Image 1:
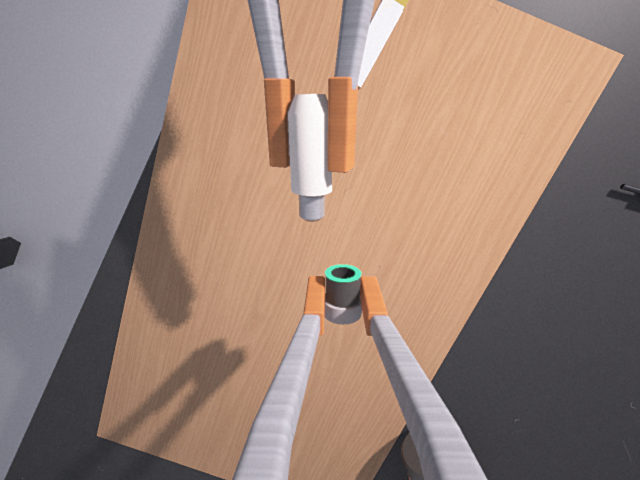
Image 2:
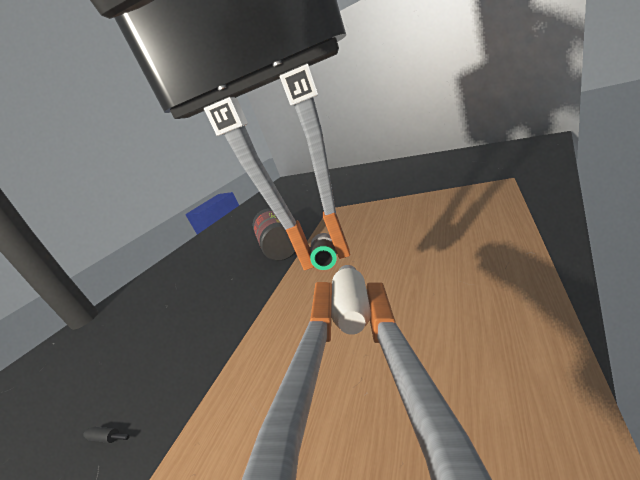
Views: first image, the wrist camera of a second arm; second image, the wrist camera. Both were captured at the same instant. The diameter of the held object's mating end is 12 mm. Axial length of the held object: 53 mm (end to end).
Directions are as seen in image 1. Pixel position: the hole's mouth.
x=343, y=272
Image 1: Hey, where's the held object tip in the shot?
x=312, y=218
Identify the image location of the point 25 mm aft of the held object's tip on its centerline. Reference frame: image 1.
x=311, y=165
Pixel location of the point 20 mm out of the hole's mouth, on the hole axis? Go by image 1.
x=344, y=235
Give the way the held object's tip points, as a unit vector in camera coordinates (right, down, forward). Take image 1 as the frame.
[0.00, 0.90, 0.43]
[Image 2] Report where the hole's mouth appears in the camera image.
x=323, y=258
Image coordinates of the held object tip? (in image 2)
x=347, y=272
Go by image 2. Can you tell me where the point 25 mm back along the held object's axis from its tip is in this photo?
x=349, y=292
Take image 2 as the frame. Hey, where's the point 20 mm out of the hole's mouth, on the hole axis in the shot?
x=323, y=271
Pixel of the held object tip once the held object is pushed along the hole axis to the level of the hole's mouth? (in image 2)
x=345, y=254
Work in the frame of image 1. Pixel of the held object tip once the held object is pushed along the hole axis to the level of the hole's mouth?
x=313, y=270
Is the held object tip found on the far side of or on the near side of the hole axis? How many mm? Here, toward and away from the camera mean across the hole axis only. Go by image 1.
Far side, 2.2 mm
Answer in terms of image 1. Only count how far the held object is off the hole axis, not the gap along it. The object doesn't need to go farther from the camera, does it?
No, it doesn't.
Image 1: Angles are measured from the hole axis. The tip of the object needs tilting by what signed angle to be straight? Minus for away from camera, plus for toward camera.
+3°
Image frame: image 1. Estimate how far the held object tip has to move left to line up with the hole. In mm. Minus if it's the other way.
-15.3
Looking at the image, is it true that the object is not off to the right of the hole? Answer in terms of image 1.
Yes
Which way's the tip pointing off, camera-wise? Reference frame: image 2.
Away from the camera.
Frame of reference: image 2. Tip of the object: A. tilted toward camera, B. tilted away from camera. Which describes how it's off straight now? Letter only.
B
